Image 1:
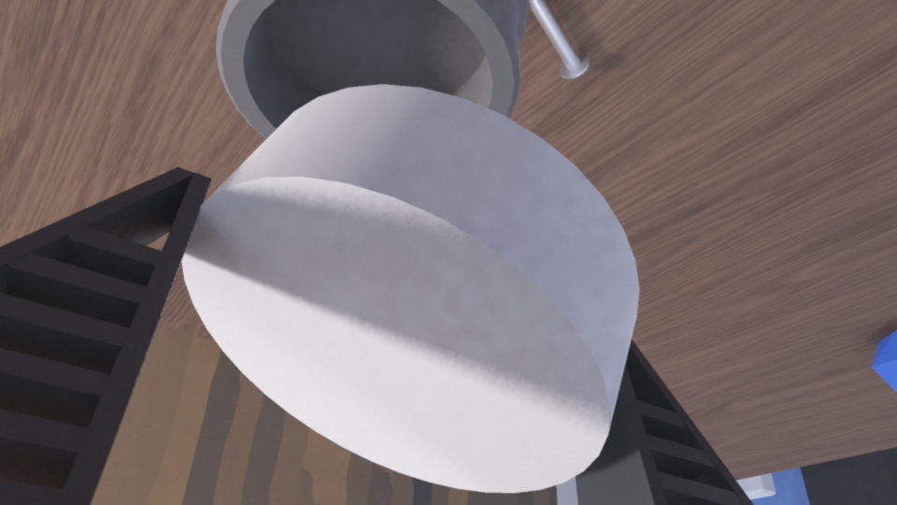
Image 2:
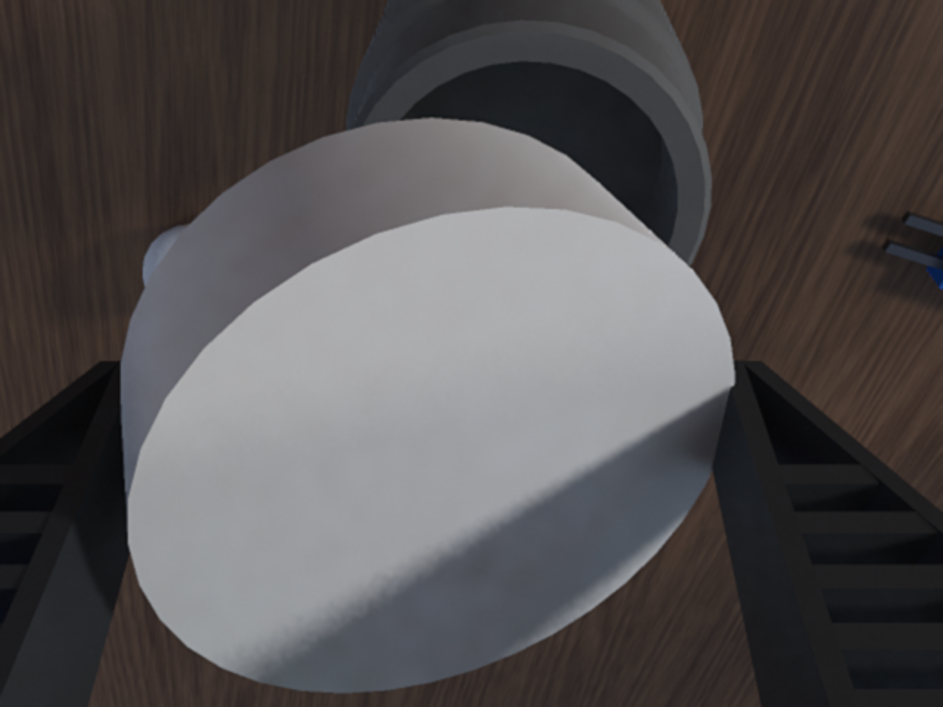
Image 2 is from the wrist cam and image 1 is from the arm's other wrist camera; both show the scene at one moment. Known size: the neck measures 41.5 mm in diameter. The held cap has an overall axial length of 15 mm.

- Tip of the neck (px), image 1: [369, 88]
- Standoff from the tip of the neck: 2.65 cm
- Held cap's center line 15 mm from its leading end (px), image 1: [381, 360]
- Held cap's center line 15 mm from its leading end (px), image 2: [459, 488]
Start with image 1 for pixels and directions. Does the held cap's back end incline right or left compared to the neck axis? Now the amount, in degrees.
Left, 21 degrees
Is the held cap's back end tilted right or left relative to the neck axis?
Left
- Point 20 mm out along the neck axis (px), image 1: [352, 201]
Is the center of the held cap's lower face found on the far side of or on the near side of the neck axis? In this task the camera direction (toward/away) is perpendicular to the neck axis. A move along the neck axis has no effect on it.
Far side
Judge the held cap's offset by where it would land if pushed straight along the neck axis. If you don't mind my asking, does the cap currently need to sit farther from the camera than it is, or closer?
closer
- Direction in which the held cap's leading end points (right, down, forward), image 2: [-0.34, -0.56, 0.76]
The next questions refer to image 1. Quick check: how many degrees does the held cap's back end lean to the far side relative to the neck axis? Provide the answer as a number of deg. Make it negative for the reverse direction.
-8
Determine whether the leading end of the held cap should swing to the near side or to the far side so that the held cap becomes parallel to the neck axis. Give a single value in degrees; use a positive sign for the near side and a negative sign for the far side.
8
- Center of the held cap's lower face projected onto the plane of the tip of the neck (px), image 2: [429, 229]
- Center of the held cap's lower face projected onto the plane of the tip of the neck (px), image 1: [443, 105]
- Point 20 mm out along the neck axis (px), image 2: [523, 315]
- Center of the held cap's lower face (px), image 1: [435, 262]
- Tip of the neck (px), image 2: [522, 213]
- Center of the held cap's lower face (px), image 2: [404, 373]
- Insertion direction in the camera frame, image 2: [0.04, -0.60, 0.80]
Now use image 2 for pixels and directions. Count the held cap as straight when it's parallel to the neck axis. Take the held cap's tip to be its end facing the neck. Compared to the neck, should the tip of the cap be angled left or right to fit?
Right.
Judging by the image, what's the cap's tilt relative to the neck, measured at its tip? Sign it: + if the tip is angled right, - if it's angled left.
-22°
